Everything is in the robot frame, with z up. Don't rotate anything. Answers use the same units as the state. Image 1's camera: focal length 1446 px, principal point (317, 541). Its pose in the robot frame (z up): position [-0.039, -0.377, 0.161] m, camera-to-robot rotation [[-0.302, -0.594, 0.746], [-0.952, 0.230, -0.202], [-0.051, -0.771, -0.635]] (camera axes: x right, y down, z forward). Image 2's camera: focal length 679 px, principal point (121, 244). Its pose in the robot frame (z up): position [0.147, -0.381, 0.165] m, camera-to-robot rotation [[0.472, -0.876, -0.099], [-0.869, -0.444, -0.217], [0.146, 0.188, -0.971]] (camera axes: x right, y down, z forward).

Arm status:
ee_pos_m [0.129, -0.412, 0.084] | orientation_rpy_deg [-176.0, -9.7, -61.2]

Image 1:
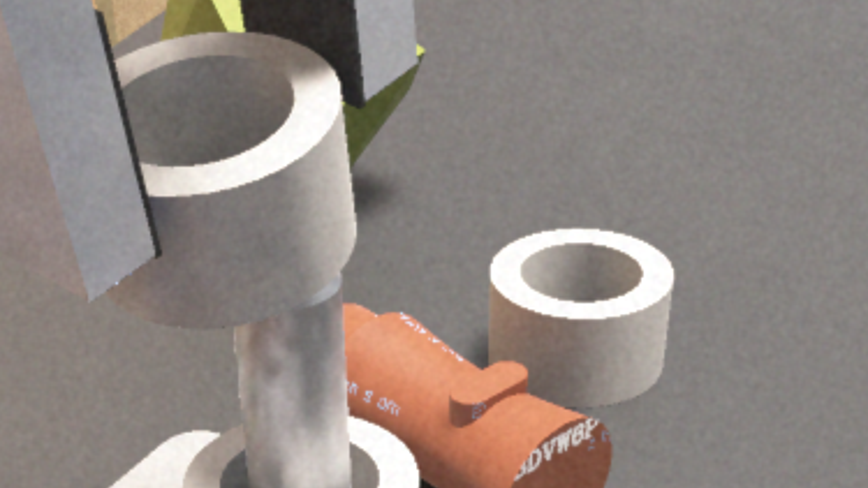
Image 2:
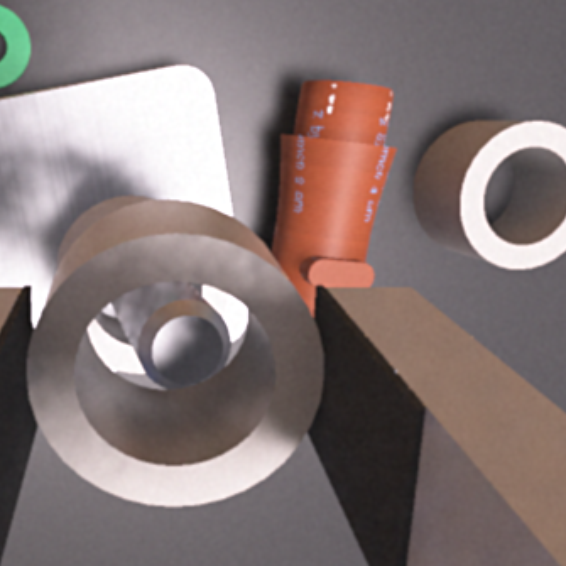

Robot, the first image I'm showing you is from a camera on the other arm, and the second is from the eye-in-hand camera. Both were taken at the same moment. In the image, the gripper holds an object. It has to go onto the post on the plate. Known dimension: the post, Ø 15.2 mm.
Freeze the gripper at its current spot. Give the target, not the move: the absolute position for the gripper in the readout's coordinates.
[0.129, -0.412, 0.084]

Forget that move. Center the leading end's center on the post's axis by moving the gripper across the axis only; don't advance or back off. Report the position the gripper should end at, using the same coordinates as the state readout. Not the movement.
[0.125, -0.419, 0.084]
